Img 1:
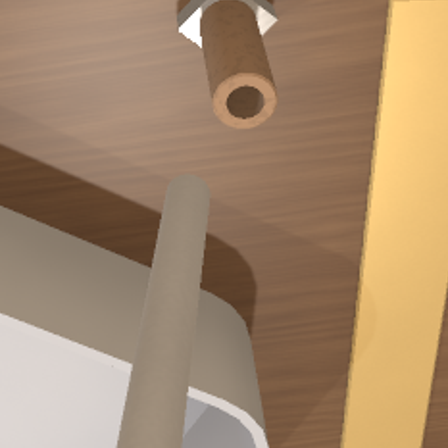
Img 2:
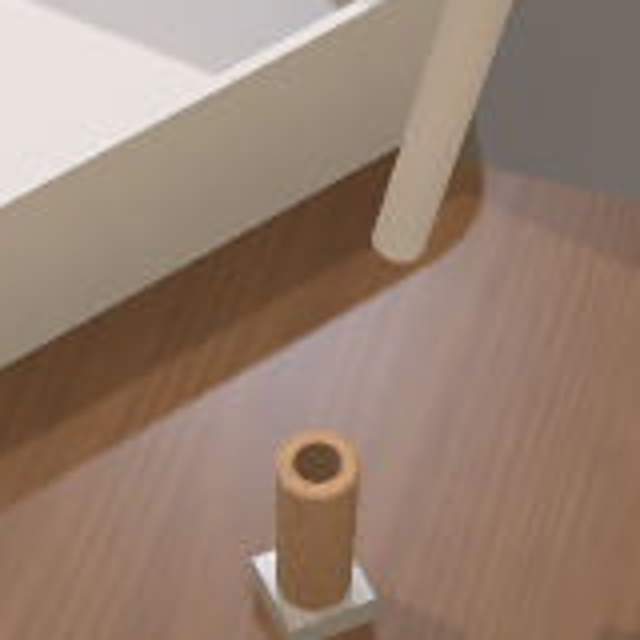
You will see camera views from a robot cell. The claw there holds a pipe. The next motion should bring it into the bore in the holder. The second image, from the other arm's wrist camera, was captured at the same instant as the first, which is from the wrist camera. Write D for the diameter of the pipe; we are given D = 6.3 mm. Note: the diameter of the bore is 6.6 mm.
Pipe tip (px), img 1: [188, 194]
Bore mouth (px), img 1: [245, 102]
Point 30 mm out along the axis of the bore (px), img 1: [268, 207]
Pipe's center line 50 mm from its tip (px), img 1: [153, 420]
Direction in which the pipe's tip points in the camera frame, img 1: [0.15, -0.39, 0.91]
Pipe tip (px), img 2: [398, 242]
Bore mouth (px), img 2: [317, 462]
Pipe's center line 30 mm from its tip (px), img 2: [468, 35]
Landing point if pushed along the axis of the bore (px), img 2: [384, 406]
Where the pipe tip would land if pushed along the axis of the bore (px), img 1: [175, 82]
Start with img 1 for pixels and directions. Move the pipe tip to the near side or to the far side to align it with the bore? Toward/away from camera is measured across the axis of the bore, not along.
Far side
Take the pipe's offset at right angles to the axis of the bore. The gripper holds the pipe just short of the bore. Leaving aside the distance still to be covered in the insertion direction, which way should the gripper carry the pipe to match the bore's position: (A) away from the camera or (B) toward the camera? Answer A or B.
A
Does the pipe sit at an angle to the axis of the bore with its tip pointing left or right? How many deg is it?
Right, 7 degrees
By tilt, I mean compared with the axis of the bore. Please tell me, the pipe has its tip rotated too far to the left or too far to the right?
Too far to the right.
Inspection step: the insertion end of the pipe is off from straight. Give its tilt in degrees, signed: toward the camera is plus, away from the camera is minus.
-10°
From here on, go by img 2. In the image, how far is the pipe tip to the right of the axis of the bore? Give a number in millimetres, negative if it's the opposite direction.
8
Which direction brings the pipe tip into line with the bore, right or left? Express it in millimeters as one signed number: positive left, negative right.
8
